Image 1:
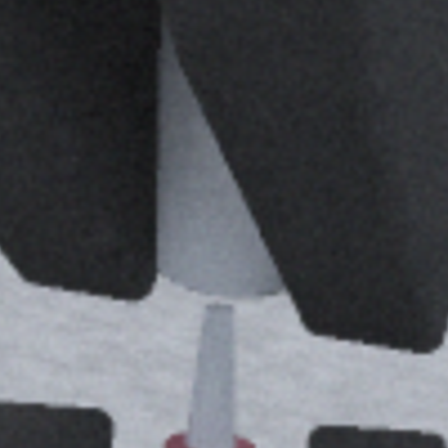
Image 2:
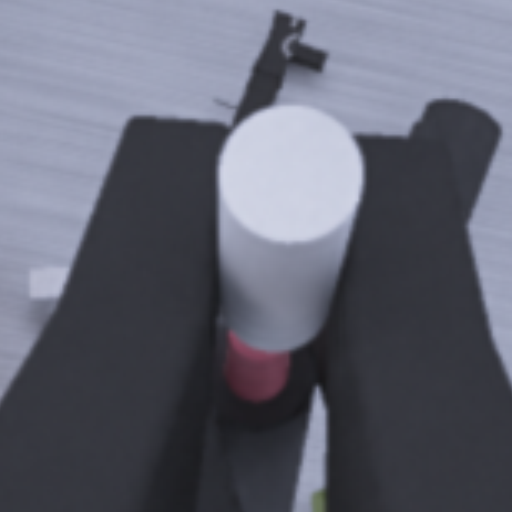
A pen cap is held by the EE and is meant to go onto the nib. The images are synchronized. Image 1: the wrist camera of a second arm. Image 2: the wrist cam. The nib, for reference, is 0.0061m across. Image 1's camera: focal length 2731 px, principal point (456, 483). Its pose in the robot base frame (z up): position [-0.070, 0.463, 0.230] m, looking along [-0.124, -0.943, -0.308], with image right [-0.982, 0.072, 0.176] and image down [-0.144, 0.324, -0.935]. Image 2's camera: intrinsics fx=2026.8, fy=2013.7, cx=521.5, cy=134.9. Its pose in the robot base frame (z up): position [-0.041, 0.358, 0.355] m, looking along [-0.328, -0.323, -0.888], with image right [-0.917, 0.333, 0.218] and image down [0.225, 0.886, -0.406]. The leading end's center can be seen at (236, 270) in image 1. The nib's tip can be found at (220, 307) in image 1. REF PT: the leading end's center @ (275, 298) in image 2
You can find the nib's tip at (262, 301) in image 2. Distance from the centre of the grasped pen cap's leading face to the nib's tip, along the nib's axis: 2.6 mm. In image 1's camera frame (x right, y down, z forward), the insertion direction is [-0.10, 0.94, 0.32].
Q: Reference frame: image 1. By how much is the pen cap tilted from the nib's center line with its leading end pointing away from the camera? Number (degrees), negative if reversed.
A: 6
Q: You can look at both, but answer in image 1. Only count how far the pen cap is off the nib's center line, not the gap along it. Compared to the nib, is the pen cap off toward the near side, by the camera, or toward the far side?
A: Toward the near side, 0.9 mm.
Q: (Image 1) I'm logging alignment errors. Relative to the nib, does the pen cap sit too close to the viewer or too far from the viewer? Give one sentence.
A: It sits too close to the viewer.
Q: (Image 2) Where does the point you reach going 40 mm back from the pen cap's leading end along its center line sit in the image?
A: (290, 180)
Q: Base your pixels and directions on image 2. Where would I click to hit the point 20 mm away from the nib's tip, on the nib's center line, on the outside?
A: (269, 221)
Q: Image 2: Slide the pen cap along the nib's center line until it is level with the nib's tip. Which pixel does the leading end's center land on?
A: (274, 307)
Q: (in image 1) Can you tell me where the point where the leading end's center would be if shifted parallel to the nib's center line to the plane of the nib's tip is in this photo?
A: (233, 312)
